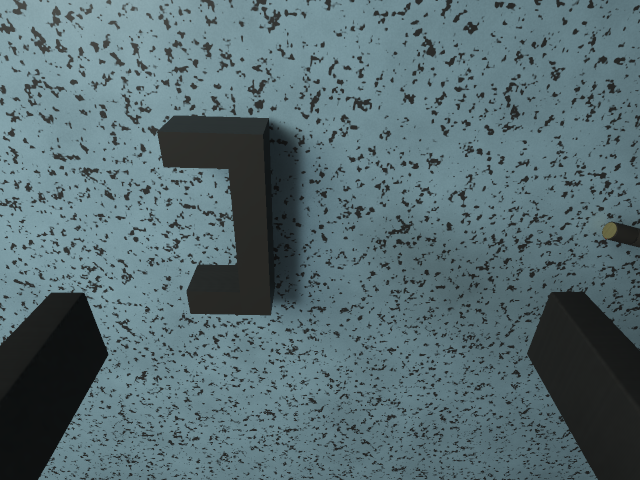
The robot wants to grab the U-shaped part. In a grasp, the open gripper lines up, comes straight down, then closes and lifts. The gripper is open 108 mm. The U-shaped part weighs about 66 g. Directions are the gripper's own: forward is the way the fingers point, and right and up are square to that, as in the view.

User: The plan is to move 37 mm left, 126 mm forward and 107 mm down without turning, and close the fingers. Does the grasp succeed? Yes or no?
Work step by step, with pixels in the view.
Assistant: Open fingertips: (176, 309) and (345, 309)
Their height above the table: 6 mm
Way in: clear.
Between the pads: nothing. They close 2 mm to the side of it.
Answer: No

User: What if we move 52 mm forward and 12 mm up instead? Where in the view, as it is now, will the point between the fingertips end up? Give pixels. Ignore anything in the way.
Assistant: (318, 189)

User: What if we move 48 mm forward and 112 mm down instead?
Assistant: (318, 423)

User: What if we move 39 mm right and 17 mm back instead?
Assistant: (502, 381)

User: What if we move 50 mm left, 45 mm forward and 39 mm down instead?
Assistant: (188, 318)
